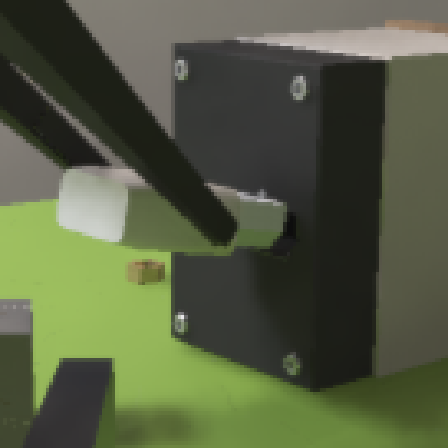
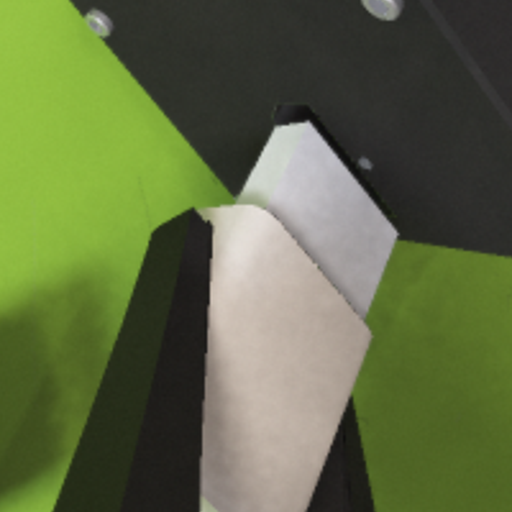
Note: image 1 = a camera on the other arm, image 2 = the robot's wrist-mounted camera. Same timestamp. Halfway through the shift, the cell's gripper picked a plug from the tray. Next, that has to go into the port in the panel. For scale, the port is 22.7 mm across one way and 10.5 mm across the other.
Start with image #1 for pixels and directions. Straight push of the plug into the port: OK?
No. Tilt the plug's back end 10° toward the bottom of the picture and 4° away from the viewer, pivoting on its tip. Shift the plug 3 mm toward the bottom of the picture and 1 mm away from the viewer. Then push it straight in.
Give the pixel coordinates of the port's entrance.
[262, 229]
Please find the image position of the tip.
[250, 218]
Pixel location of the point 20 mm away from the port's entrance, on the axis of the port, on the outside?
[195, 241]
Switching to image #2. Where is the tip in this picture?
[327, 180]
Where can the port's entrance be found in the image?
[327, 159]
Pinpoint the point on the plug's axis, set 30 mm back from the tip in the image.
[235, 379]
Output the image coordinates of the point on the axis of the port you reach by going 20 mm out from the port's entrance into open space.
[249, 275]
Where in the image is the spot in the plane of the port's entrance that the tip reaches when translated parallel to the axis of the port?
[340, 159]
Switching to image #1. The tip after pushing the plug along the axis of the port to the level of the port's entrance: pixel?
[262, 216]
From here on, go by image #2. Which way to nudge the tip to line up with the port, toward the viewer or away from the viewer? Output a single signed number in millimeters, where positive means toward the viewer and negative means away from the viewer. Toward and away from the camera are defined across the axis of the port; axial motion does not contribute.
-3
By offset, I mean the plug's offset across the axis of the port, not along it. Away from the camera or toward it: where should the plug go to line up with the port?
Away from it
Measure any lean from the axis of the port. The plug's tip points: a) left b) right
a
